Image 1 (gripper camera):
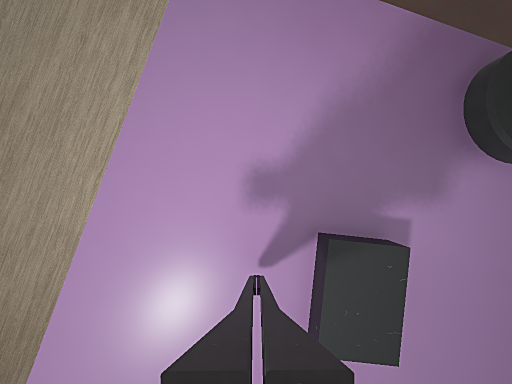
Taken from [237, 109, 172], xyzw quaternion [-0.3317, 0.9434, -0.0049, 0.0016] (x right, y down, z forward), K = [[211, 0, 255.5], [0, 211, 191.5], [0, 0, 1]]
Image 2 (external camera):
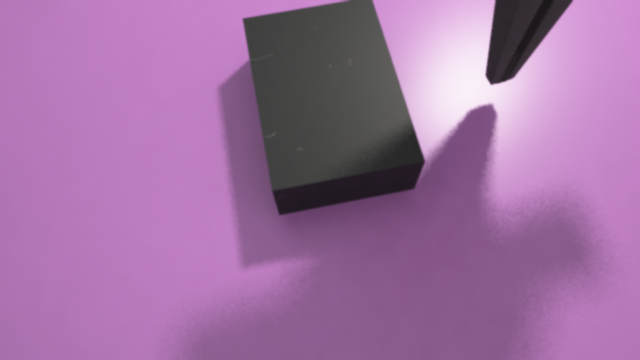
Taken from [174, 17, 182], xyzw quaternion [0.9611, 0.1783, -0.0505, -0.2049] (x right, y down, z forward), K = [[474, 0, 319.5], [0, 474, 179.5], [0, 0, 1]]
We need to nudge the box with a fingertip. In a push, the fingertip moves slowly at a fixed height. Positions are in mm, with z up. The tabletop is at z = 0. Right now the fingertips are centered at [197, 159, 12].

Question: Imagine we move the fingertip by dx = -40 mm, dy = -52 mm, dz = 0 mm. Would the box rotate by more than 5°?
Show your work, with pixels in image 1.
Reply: The push goes from [256, 278] to [339, 257].
In image 1, it goes mostly right.
The center of mass is at [355, 293].
The push's line passes above the center of mass.
Pushing right, above the center of mass, turns it clockwise.
Answer: Yes.

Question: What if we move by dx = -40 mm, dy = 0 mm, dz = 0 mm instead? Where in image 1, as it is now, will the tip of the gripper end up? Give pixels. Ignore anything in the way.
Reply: [297, 311]

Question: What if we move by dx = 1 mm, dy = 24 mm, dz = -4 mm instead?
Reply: [236, 299]

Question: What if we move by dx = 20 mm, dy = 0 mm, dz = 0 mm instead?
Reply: [236, 262]

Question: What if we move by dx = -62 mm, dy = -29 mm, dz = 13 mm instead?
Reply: [352, 309]
